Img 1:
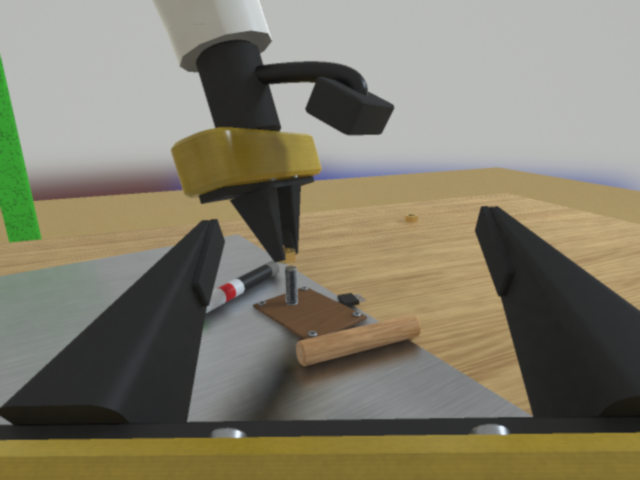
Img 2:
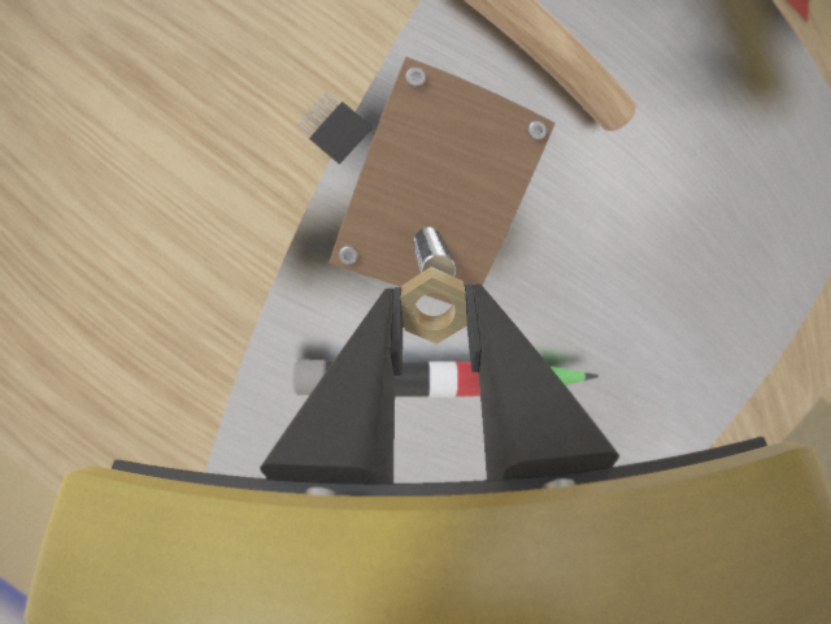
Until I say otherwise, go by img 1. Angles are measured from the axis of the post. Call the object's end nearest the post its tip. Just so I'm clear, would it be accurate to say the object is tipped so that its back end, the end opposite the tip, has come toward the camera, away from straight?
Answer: No
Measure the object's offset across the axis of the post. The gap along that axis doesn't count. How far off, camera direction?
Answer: 4.8 mm too far from the camera.
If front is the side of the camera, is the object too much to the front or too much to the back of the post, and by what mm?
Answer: Too much to the back, 4.8 mm.
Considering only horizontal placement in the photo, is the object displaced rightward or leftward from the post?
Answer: It's displaced leftward.
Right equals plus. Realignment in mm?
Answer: 4.3 mm
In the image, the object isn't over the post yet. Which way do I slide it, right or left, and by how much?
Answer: Right, 4.3 mm
